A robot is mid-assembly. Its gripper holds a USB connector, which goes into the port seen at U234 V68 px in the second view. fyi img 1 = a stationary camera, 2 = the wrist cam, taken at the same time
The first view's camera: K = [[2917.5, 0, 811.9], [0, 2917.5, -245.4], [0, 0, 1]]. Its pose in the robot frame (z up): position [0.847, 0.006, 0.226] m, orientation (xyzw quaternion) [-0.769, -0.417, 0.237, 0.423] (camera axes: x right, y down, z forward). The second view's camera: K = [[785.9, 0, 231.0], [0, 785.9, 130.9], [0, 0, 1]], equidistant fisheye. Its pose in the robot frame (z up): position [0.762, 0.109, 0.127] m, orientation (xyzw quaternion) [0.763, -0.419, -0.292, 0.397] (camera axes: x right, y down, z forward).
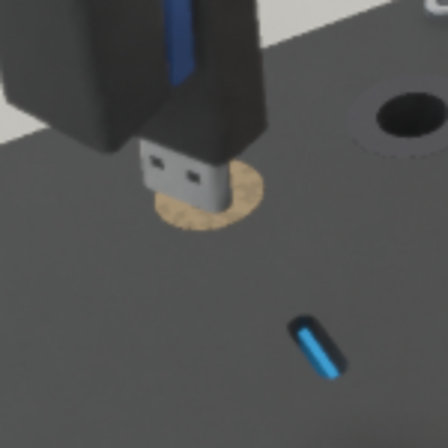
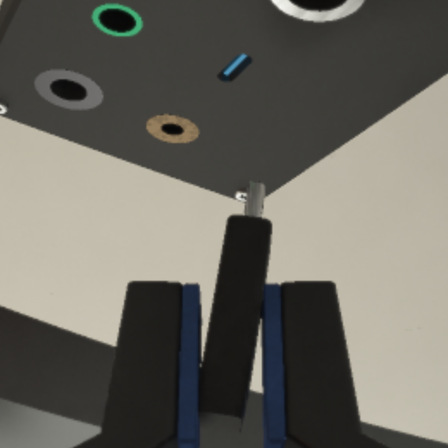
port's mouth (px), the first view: (317, 346)
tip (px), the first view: (188, 193)
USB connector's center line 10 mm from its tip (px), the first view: (178, 94)
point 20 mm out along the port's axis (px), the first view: (292, 162)
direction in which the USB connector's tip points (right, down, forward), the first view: [-0.03, 0.86, 0.51]
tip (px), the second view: (256, 193)
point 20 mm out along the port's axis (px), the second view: (219, 180)
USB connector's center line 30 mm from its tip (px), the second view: (225, 384)
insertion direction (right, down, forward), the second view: [0.11, -0.85, 0.51]
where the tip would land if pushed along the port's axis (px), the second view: (267, 94)
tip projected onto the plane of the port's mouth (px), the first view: (215, 361)
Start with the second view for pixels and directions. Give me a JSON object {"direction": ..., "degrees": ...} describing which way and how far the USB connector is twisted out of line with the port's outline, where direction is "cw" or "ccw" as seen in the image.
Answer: {"direction": "ccw", "degrees": 29}
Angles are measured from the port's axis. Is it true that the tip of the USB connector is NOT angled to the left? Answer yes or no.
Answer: yes
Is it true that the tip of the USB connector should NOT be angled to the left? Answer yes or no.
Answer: no
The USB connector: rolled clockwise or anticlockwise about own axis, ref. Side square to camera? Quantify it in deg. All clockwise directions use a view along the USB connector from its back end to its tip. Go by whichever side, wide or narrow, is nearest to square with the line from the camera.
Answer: anticlockwise, 3°
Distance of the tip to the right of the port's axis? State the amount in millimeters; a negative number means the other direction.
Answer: 5.7
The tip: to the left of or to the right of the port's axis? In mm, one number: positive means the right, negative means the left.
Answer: 5.7
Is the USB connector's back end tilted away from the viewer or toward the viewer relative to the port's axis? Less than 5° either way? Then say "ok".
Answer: ok
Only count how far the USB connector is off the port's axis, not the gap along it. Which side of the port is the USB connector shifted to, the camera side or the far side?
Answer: The far side, 6.2 mm.
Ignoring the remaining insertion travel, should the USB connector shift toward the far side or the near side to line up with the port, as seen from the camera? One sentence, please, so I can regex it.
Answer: It should shift toward the near side.
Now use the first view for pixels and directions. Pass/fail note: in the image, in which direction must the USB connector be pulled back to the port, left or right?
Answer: Right
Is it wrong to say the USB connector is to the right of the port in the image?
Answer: Yes
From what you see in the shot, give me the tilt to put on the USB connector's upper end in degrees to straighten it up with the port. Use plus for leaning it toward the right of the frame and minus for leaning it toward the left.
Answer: -2°
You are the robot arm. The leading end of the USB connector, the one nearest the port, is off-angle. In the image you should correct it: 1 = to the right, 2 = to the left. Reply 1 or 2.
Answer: 1
